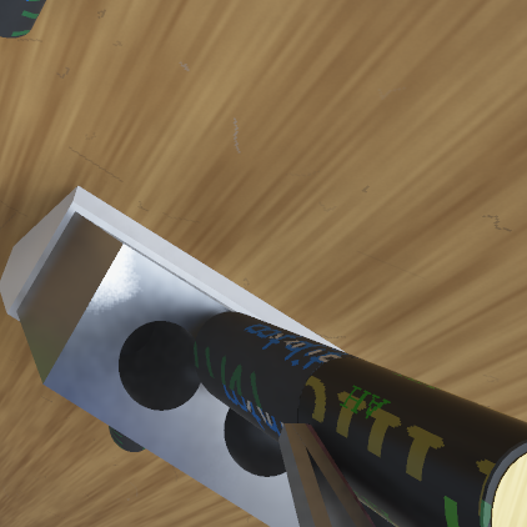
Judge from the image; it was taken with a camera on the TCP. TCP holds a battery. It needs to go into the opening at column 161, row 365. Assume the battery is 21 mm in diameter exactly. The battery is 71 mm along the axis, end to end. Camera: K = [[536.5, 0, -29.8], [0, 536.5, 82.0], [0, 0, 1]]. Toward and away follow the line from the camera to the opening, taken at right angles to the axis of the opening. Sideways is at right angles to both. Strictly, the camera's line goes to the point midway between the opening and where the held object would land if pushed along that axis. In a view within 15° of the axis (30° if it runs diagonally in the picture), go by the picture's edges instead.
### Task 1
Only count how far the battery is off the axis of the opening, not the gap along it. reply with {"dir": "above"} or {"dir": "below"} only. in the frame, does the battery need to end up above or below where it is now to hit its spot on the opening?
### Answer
{"dir": "below"}

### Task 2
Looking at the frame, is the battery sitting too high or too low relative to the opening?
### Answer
Too high

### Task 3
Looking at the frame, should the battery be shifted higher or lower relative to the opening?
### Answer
Lower

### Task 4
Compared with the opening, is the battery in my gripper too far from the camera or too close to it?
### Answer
It's too far from the camera.

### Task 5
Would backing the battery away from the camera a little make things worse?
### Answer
Yes

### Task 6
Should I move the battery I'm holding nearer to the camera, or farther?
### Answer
I should move it nearer.

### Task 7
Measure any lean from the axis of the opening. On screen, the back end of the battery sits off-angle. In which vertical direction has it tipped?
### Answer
Up

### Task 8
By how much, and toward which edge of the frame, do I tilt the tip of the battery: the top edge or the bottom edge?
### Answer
6° toward the top edge

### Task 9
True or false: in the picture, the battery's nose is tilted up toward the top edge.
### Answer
False
